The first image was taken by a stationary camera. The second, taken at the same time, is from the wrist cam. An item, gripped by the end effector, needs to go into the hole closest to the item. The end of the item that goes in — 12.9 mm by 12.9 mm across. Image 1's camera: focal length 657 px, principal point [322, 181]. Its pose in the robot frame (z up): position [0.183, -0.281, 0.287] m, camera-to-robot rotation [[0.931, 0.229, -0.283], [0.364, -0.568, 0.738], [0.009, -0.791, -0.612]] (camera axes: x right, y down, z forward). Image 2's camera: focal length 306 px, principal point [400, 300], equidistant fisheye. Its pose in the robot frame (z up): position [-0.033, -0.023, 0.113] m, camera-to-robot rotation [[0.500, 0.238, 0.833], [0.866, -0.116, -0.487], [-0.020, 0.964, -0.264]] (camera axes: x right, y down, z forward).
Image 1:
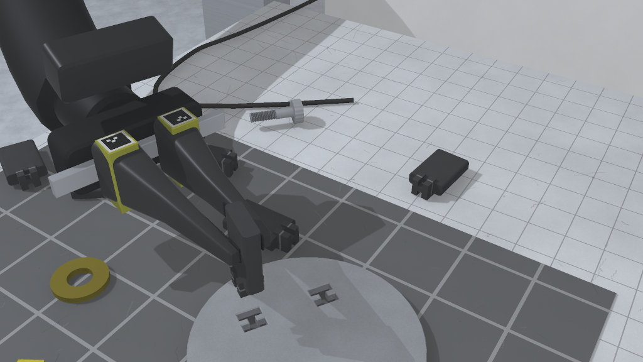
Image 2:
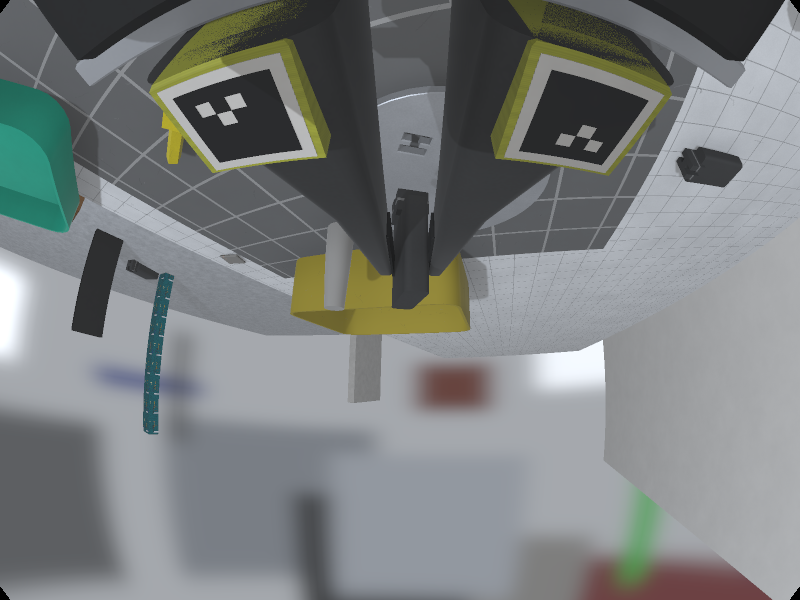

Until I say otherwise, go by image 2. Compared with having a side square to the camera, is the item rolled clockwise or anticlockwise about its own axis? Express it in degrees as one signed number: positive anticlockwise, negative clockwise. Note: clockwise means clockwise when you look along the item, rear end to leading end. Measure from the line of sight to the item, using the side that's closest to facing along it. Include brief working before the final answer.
Across its leading end, its midline runs from [395, 196] to [423, 200]
Square to the camera, that would run from [395, 198] to [424, 198]
So it's rolled about 13° clockwise
Answer: -13
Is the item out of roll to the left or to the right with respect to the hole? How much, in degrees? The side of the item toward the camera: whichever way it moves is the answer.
left, 1°
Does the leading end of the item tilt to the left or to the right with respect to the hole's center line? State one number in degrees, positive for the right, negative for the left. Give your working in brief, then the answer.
Leading end at [409, 198]
30 mm back along its center line: [409, 262]
If it were straight, that would be at [409, 262]
The difference has a component of 0.0 px to the right
At about 2.57 px/mm, that's 0.0 / 2.57 = 0.0 mm
Its rear end leans asin(0.0 / 30) = 0° that way
Answer: 0
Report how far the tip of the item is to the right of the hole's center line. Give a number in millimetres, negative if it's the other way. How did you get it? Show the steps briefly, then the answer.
Leading end at [409, 198], hole at [415, 145]
Gap along the axis ≈ 29.7 mm
Pushed straight in, it lands at [409, 148]
Its miss has a component of 5.2 px to the left
Scale that way ≈ 2.1 px/mm
Offset = 5.2 / 2.1 = 2.5 mm
Answer: -2.5
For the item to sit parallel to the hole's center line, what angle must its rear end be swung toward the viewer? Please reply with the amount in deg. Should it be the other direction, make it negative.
0
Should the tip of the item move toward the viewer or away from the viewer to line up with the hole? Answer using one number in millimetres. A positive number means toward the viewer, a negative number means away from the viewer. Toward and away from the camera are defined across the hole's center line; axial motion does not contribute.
2.7
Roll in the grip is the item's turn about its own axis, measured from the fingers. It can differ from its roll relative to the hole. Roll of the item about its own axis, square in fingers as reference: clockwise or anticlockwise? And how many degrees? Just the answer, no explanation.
clockwise, 14°
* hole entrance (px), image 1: [252, 318]
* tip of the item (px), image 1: [248, 286]
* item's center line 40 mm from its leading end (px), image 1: [242, 227]
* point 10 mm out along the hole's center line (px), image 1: [251, 306]
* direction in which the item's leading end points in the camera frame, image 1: [-0.01, 0.79, 0.61]
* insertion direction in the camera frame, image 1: [-0.01, 0.79, 0.61]
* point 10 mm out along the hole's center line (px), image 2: [415, 160]
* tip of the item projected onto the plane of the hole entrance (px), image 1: [251, 324]
